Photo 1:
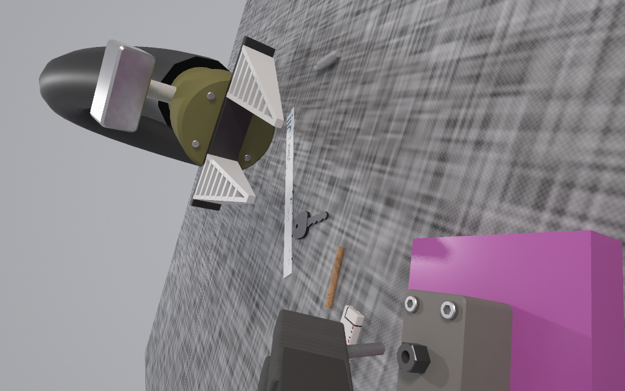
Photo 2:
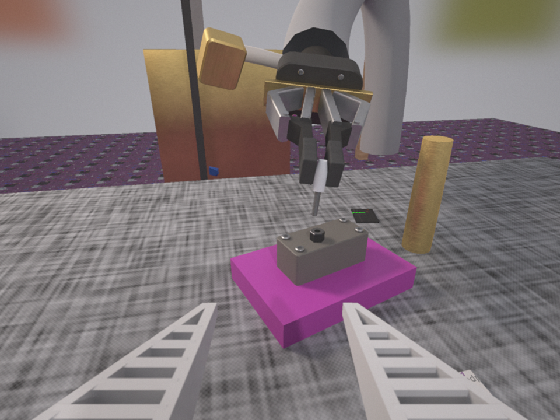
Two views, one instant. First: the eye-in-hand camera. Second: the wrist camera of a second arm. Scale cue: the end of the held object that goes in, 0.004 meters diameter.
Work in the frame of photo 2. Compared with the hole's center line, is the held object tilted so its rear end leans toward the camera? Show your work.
If it were straight, the held object would be seen about 64° from end-on
It's seen about 69° from end-on
Its rear end leans 69 - 64 = 5° away from the camera, so its tip points toward the camera
So: no

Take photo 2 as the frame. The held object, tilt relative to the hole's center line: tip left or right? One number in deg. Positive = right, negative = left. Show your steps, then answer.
Tip at [314, 215]
30 mm back along its center line: [321, 172]
If it were straight, that would be at [316, 173]
The difference has a component of 4.9 px right
At about 1.57 px/mm, that's 4.9 / 1.57 = 3.1 mm
Its rear end leans asin(3.1 / 30) = 6° that way, so its tip points left
So: -6
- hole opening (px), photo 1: [405, 356]
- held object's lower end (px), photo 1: [382, 348]
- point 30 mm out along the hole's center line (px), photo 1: [332, 351]
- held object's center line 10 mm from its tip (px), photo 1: [357, 350]
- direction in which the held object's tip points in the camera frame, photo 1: [0.88, 0.11, 0.47]
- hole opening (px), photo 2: [317, 231]
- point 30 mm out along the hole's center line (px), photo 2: [319, 190]
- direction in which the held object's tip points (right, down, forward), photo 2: [-0.11, 0.93, 0.35]
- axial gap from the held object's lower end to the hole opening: 11.7 mm
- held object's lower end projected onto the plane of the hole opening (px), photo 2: [313, 230]
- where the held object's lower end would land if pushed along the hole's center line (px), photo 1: [409, 350]
